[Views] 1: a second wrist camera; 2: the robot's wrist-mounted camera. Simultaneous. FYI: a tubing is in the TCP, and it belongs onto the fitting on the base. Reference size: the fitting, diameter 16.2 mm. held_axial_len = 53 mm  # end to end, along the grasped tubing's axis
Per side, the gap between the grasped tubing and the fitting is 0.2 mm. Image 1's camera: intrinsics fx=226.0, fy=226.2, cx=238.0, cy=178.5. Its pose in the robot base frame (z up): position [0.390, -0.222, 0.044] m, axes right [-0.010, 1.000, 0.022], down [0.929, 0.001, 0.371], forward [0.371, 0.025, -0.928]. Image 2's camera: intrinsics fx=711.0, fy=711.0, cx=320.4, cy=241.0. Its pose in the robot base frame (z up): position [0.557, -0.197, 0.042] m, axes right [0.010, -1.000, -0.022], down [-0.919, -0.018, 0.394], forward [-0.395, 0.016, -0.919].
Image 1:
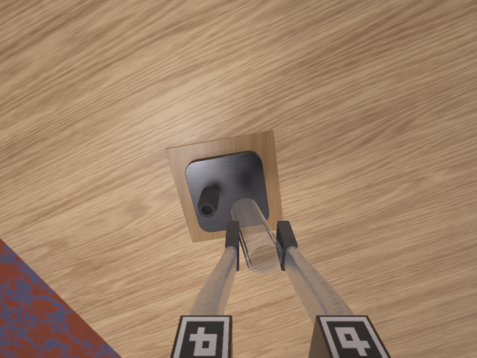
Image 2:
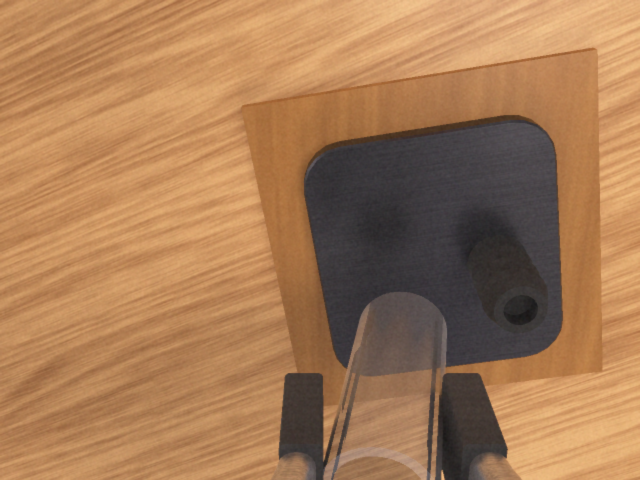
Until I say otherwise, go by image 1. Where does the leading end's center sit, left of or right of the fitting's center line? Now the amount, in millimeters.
right, 28.0 mm
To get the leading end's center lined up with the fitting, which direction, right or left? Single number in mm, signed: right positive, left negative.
-28.0
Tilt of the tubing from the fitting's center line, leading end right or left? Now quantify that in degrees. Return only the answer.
left, 9°
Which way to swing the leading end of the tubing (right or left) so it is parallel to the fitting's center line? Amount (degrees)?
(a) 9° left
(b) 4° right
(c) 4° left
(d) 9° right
d
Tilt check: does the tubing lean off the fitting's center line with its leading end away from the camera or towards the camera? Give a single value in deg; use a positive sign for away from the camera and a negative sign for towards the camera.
+2
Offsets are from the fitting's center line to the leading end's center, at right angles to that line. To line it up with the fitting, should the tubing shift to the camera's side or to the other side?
the other side
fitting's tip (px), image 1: (207, 210)
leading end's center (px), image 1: (244, 210)
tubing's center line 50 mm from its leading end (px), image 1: (263, 255)
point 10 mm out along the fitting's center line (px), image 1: (205, 217)
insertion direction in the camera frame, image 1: [-0.02, -0.37, 0.93]
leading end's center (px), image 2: (402, 329)
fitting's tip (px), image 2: (520, 310)
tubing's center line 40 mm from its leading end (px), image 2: (385, 445)
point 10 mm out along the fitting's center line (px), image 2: (531, 331)
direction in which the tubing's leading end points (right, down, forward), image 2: [0.18, -0.41, 0.89]
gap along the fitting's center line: 5.5 mm
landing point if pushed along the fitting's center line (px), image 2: (400, 318)
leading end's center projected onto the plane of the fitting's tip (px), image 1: (244, 206)
